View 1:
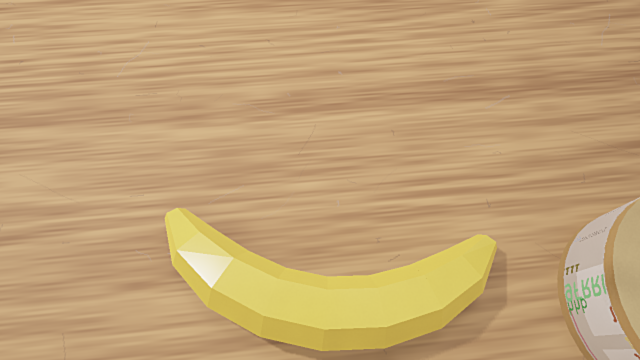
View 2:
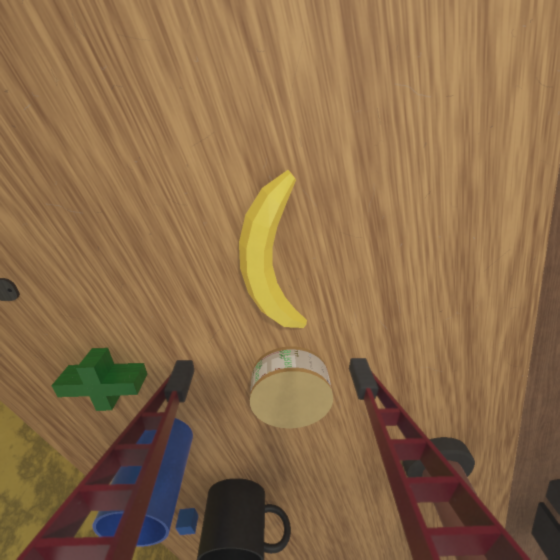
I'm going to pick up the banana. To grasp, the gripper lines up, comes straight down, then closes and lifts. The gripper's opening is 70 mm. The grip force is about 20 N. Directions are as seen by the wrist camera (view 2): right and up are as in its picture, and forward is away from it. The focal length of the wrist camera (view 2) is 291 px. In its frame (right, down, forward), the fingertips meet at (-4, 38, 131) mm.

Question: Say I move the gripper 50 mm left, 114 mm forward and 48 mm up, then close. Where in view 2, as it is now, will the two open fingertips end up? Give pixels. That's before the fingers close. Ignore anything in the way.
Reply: (174, 268) and (257, 267)

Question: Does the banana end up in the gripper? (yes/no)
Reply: no

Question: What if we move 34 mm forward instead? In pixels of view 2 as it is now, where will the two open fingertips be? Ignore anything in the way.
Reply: (211, 347) and (335, 346)

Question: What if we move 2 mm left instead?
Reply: (190, 365) and (345, 363)

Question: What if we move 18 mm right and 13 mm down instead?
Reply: (234, 395) and (388, 392)

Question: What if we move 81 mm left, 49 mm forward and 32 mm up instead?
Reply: (87, 290) and (201, 289)
